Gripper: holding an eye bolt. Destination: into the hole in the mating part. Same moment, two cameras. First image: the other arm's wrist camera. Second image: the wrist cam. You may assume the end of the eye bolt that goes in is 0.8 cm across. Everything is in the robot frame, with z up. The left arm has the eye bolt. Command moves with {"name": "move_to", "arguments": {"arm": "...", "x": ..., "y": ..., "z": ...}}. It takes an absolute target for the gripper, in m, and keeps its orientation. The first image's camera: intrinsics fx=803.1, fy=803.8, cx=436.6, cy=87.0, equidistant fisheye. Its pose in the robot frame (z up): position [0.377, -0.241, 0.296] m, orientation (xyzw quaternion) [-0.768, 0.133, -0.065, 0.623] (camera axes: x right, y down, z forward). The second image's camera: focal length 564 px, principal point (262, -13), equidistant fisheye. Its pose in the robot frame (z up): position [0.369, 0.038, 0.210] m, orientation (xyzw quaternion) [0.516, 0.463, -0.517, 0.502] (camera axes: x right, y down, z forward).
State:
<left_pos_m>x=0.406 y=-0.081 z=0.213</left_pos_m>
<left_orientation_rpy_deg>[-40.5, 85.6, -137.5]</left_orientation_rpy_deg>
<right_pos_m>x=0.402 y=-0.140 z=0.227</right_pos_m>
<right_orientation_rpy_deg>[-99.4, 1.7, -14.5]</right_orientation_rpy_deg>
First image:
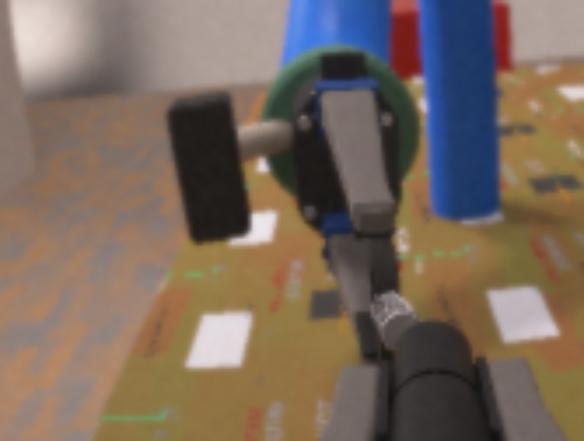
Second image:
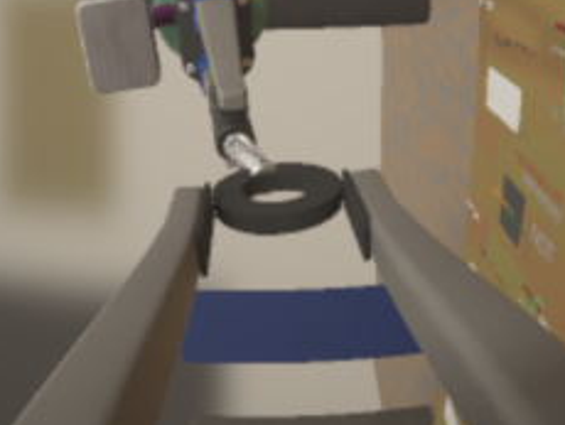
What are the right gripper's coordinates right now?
x=0.402 y=-0.140 z=0.227

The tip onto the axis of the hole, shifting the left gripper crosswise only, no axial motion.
{"name": "move_to", "arguments": {"arm": "left", "x": 0.411, "y": -0.082, "z": 0.213}}
